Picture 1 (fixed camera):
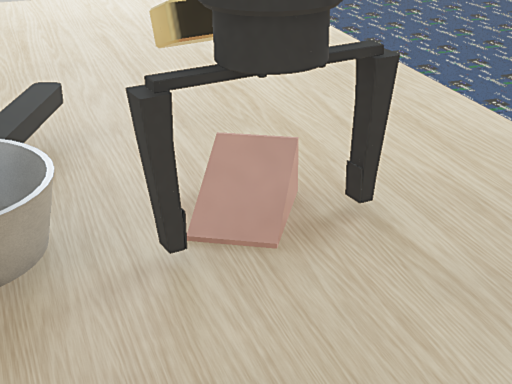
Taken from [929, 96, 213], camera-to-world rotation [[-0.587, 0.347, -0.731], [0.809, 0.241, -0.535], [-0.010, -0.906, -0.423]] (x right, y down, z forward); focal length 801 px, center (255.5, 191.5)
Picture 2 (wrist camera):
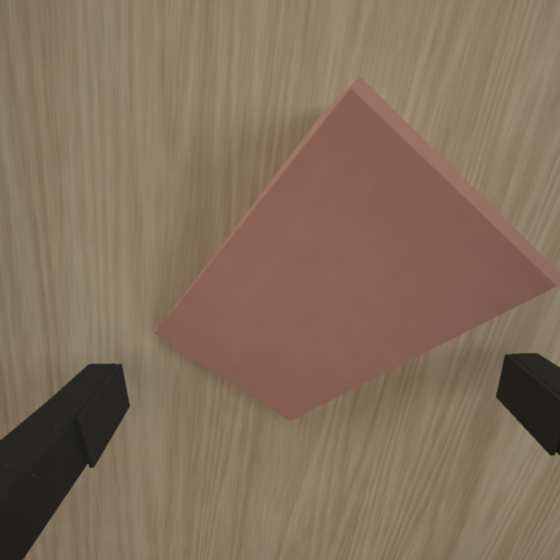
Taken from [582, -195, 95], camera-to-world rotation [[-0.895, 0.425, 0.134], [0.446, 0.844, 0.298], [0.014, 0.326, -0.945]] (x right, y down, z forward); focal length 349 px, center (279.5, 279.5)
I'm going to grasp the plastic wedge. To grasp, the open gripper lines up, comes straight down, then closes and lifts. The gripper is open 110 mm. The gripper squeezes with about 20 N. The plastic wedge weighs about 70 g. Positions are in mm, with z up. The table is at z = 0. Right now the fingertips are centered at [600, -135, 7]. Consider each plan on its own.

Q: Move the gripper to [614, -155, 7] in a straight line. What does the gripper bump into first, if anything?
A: Nothing

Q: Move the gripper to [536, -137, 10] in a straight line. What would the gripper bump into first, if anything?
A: The plastic wedge

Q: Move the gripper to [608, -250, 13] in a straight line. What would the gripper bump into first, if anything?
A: The plastic wedge
